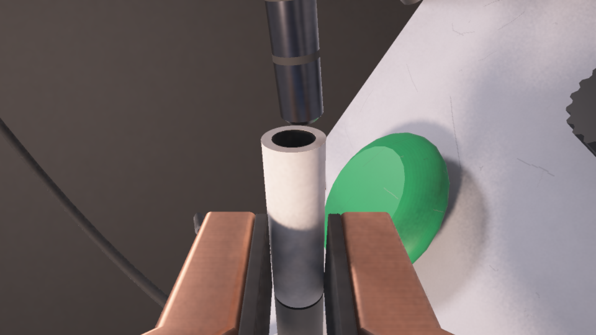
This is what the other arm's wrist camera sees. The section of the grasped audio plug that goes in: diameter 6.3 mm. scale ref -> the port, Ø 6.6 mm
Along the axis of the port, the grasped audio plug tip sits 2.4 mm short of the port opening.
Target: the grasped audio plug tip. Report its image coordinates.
(302, 118)
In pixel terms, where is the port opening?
(293, 138)
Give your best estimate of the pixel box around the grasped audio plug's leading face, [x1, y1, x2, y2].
[287, 112, 317, 125]
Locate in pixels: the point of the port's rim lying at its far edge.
(293, 129)
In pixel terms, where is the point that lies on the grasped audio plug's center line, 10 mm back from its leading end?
(295, 50)
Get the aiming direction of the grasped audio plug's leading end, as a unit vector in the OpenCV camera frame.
[0.10, 0.83, 0.54]
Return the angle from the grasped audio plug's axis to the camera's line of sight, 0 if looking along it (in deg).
65
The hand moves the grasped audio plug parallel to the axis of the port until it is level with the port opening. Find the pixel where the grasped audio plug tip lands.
(302, 133)
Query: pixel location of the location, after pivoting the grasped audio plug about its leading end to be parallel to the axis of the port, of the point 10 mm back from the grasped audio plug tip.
(300, 48)
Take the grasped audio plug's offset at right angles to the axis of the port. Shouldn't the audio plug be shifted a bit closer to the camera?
Yes
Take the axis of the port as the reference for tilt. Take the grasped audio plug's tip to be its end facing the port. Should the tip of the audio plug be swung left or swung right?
It should be swung left.
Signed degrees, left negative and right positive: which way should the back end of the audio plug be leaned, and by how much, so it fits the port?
+4°
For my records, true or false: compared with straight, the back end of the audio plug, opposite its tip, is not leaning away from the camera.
True
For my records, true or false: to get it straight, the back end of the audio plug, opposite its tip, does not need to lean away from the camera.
False
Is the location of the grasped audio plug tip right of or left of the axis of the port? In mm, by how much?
1.4 mm right
